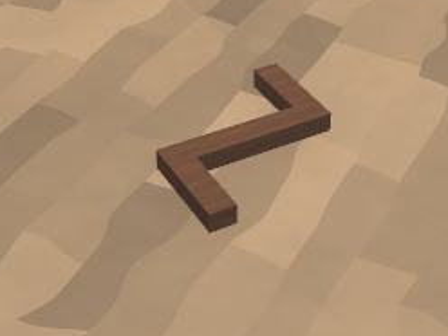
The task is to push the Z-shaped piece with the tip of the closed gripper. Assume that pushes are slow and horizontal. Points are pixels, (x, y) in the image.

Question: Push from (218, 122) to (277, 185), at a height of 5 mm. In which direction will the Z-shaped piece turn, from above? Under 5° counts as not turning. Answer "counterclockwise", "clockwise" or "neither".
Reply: counterclockwise
